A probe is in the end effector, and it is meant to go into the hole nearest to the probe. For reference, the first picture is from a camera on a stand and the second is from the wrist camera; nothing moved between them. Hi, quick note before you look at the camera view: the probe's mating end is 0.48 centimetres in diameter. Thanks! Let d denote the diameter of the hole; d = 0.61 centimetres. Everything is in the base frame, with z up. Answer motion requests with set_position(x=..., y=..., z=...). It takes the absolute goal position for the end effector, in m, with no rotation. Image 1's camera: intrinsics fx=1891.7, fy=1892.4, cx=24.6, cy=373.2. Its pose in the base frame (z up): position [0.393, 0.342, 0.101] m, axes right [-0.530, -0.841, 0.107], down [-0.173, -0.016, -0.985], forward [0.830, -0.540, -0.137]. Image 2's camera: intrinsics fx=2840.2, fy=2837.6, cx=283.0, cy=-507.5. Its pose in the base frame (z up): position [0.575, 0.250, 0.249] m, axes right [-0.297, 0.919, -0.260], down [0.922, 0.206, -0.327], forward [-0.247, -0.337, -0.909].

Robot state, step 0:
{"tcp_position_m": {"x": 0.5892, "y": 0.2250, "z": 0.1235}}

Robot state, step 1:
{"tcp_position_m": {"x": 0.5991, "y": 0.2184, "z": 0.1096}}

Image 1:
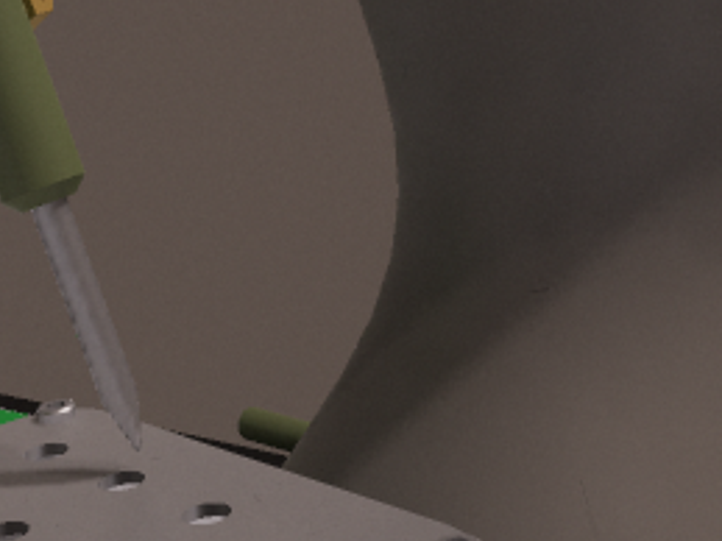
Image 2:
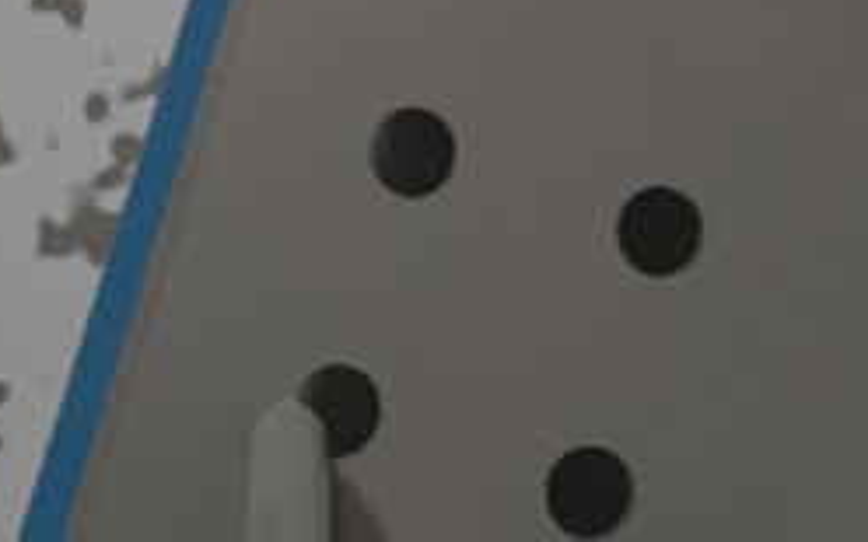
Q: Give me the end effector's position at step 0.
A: {"x": 0.5892, "y": 0.2250, "z": 0.1235}
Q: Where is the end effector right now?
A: {"x": 0.5991, "y": 0.2184, "z": 0.1096}
